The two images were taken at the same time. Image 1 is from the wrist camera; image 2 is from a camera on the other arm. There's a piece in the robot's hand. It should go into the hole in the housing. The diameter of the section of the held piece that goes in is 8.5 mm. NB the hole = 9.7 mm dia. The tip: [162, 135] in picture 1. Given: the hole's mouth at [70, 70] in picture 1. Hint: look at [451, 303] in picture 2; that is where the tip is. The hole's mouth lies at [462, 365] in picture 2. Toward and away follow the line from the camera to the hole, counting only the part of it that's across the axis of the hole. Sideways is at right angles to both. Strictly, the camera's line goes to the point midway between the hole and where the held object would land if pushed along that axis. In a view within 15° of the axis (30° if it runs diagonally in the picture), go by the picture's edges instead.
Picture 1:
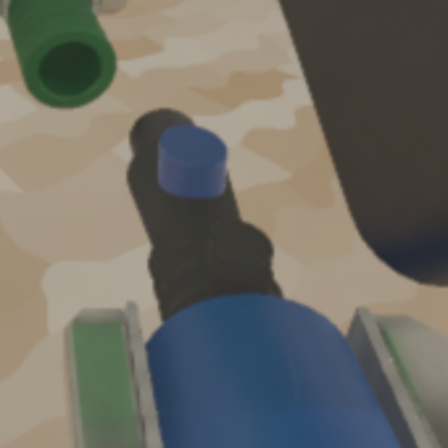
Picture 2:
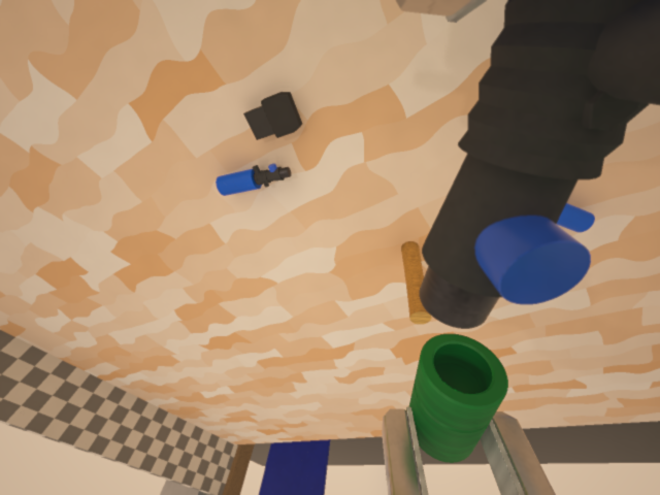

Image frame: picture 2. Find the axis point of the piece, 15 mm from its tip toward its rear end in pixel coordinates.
[502, 198]
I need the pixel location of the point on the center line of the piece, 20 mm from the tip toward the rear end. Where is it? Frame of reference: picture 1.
[208, 269]
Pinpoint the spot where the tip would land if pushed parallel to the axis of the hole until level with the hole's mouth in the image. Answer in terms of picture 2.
[429, 383]
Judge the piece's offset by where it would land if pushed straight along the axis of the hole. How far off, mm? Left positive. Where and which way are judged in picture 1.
-7 mm
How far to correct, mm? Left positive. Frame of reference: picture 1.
7 mm
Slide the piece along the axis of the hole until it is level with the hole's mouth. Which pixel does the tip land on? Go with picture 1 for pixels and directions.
[116, 49]
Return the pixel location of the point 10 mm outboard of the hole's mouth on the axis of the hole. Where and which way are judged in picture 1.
[88, 112]
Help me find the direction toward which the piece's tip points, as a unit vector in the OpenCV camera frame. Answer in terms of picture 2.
[-0.08, 0.81, 0.58]
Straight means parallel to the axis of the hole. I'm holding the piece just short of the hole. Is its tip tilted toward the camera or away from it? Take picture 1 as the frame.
Away from the camera.
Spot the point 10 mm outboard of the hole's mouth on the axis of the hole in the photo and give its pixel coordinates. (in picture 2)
[476, 329]
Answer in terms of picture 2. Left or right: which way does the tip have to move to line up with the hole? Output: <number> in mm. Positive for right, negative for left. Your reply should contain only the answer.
4
